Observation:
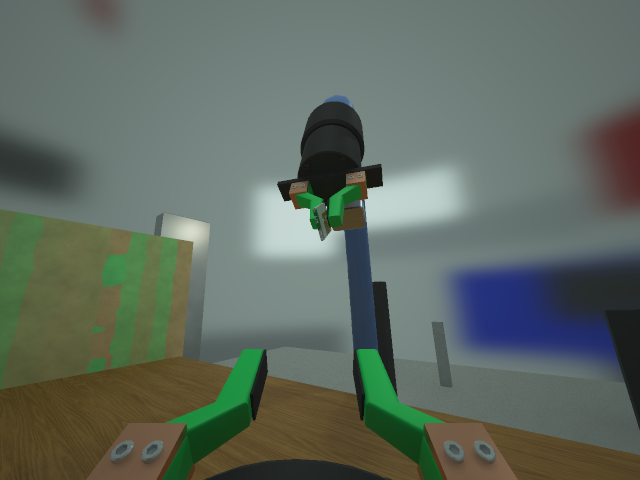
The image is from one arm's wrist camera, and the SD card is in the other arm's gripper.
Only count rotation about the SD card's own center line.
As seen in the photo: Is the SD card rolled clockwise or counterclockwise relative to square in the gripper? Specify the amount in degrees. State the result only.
counterclockwise, 6°
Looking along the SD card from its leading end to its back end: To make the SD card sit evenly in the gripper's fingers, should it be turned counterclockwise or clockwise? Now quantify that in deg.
clockwise, 6°
